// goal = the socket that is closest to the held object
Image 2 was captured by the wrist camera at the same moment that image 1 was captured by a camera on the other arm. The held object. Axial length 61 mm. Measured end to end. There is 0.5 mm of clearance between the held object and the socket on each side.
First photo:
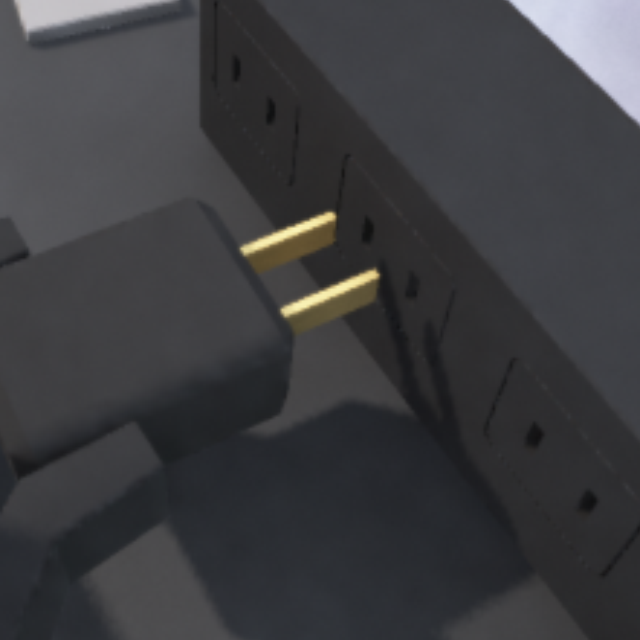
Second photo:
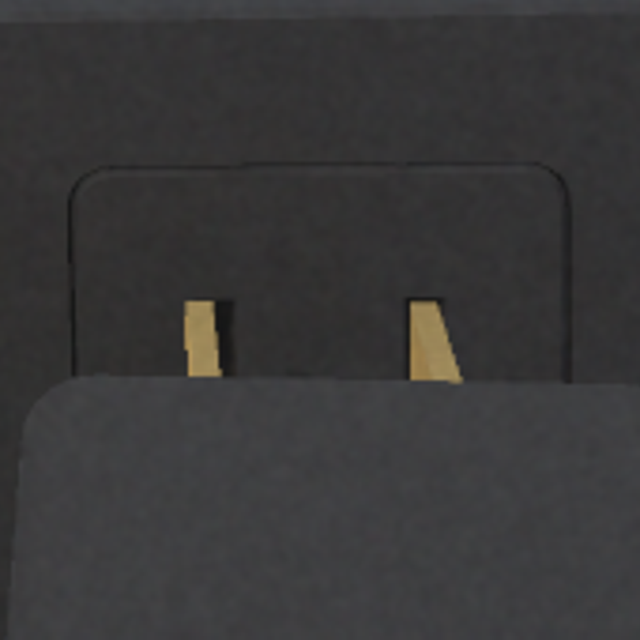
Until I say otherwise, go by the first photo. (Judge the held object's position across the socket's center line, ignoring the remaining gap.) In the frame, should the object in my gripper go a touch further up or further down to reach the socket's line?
down

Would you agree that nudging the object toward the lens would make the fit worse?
Yes

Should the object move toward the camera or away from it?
away

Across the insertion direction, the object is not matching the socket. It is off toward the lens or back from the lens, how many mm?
Toward the lens, 3 mm.

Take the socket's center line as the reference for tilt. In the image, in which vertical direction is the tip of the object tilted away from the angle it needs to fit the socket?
Down
